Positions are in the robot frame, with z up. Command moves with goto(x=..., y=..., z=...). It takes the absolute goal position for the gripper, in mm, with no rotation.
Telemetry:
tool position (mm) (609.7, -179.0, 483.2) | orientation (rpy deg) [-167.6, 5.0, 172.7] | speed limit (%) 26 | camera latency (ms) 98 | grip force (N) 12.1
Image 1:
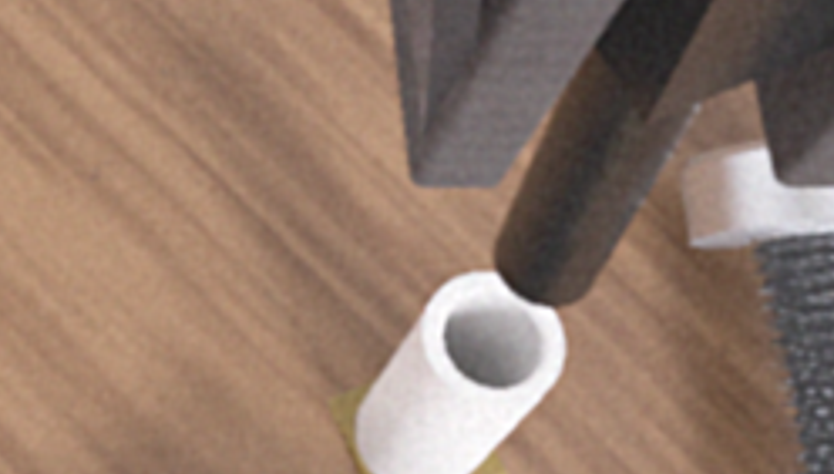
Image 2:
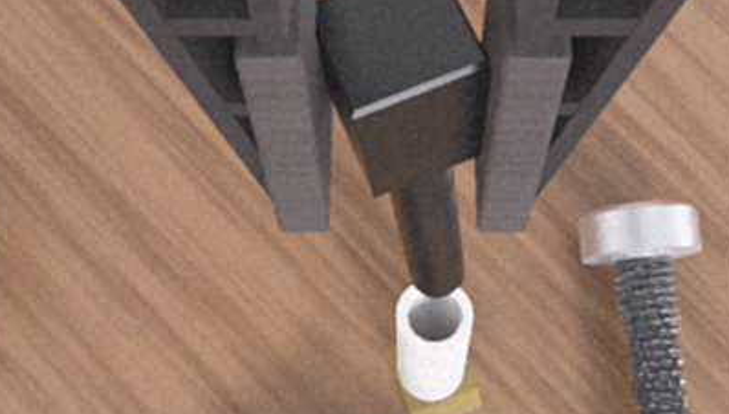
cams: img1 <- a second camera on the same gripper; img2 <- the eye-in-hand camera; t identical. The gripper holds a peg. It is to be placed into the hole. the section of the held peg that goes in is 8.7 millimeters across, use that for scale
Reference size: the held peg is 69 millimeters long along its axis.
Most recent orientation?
[-167.6, 5.0, 172.7]

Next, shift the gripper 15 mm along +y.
goto(x=609.7, y=-164.0, z=483.2)
